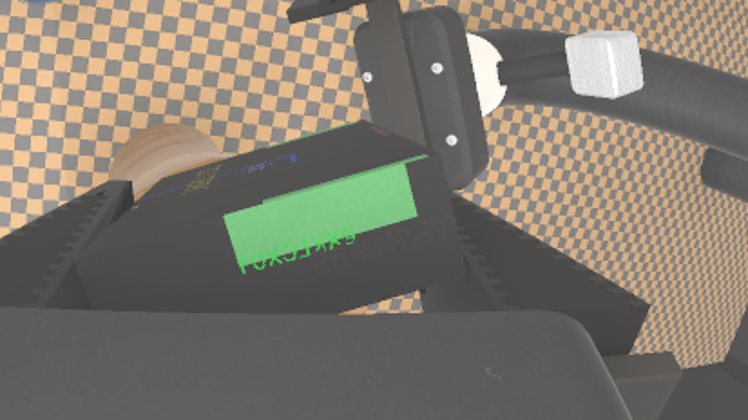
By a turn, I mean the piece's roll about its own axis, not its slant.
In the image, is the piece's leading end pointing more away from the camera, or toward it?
away
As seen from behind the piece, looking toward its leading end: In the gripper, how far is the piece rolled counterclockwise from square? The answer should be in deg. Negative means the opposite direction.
17
